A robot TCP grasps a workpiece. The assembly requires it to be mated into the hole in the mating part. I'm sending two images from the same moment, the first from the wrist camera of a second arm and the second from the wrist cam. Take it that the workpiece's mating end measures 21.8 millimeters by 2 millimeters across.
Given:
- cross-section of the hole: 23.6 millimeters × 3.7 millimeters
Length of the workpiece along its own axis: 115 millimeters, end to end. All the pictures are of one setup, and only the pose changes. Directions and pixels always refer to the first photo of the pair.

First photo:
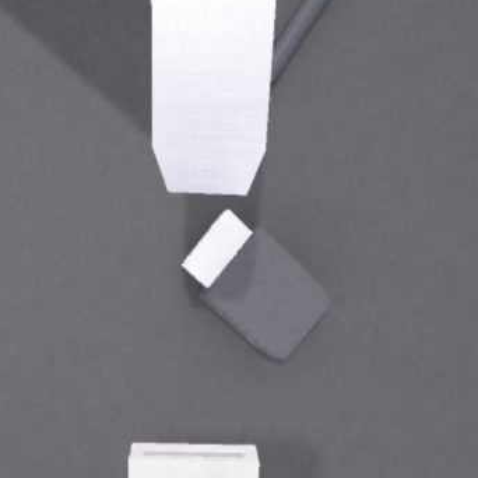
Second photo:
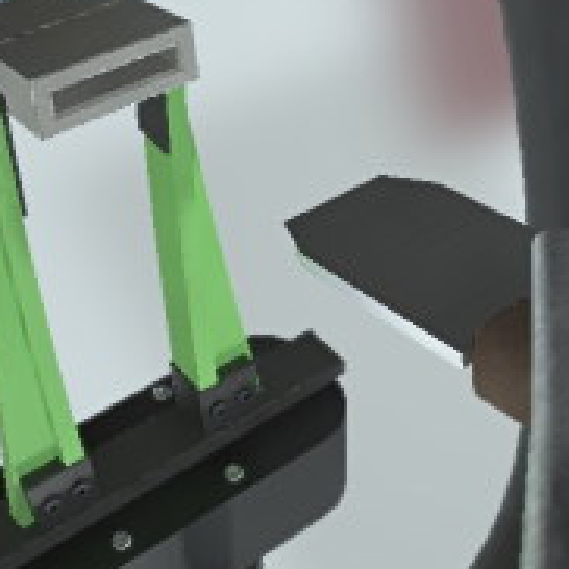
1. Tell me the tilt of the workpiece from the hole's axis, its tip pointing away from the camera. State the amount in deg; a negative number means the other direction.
0
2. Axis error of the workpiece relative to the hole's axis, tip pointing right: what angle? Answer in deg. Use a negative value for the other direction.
-1

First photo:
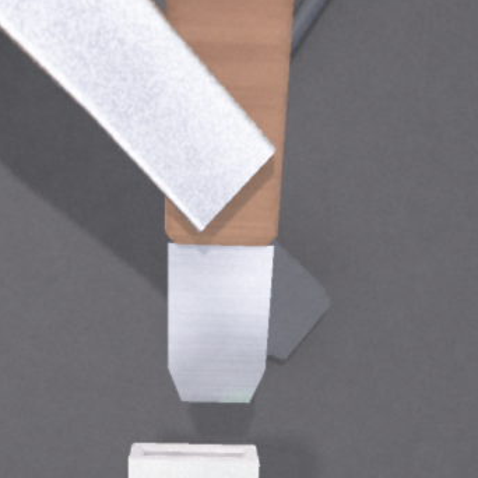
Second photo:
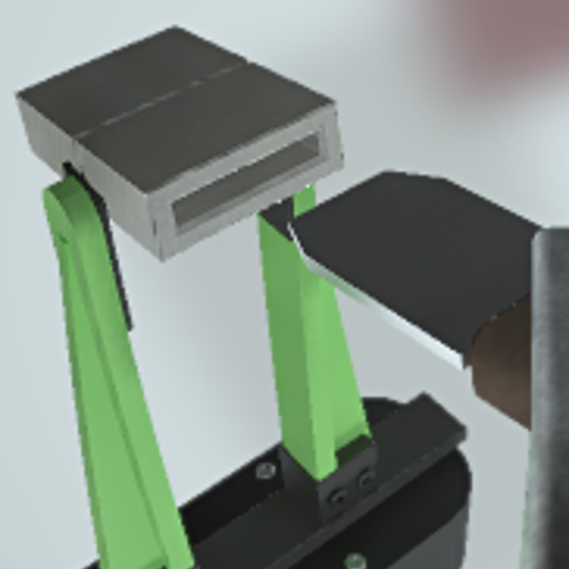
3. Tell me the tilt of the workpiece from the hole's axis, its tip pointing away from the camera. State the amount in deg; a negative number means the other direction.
0
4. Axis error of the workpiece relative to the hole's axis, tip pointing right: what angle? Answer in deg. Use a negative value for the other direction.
0
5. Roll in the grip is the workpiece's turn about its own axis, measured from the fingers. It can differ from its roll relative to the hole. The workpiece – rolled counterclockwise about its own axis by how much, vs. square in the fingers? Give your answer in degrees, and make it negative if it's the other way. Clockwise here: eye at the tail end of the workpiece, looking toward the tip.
3

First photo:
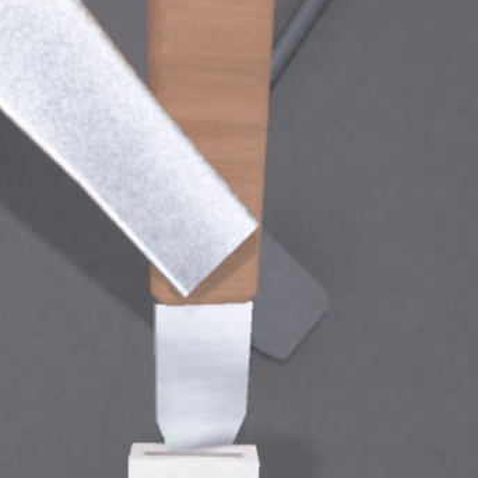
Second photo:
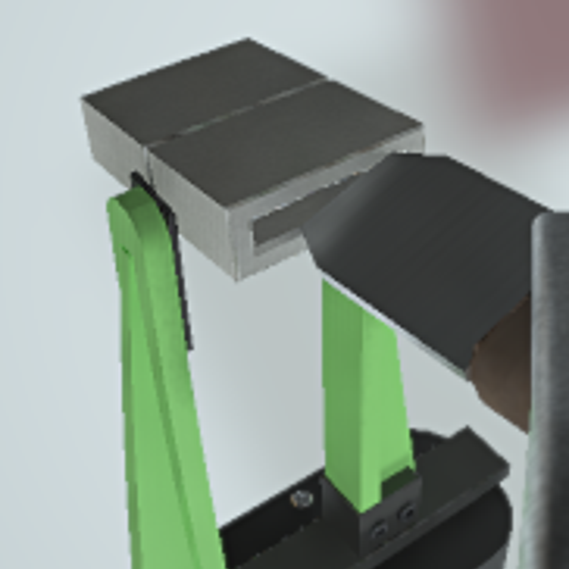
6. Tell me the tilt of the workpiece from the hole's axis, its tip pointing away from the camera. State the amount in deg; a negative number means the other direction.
0
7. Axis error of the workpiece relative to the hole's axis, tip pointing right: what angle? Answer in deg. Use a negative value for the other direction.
0
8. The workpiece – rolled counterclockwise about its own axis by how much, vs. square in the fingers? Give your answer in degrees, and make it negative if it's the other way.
18

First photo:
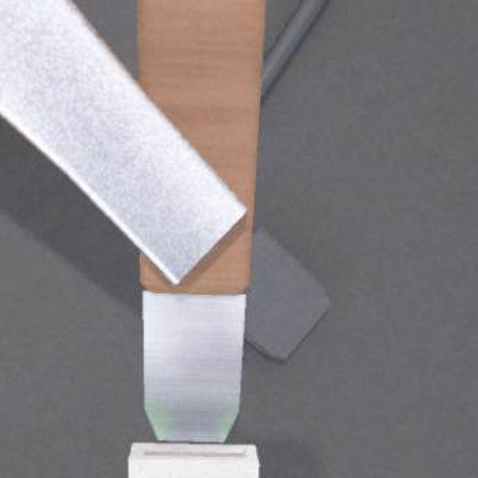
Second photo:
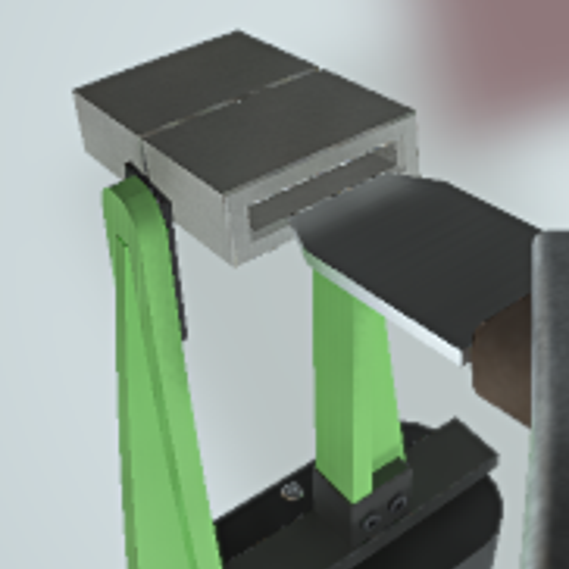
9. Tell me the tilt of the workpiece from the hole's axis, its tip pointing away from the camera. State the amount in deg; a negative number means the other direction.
0
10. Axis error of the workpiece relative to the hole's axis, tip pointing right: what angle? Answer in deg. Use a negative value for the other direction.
0
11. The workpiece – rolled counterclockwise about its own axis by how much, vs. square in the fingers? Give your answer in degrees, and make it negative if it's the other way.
0

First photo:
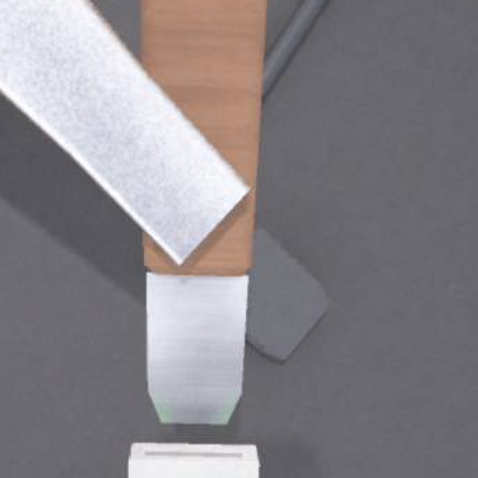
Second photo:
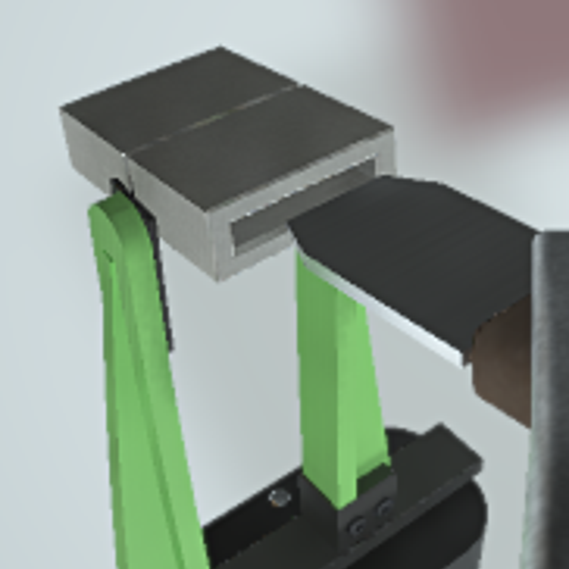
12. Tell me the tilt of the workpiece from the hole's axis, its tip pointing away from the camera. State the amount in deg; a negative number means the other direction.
0
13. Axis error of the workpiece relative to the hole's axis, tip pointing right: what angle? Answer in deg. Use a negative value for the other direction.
0
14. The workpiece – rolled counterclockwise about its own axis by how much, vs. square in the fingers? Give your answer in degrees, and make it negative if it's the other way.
0

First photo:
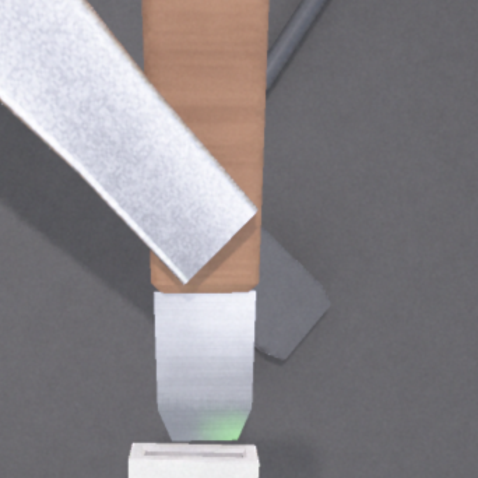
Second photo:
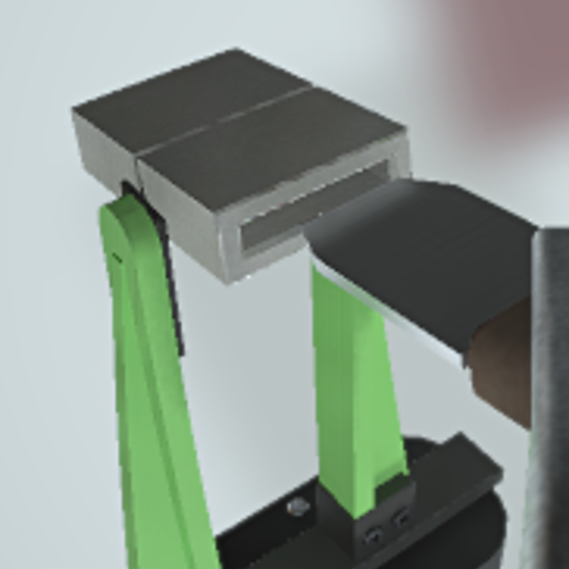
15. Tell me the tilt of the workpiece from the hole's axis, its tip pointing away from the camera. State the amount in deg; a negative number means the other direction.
-1
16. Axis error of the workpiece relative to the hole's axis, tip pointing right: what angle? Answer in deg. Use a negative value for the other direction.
1
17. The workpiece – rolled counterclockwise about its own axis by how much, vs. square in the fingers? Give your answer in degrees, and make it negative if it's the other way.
3
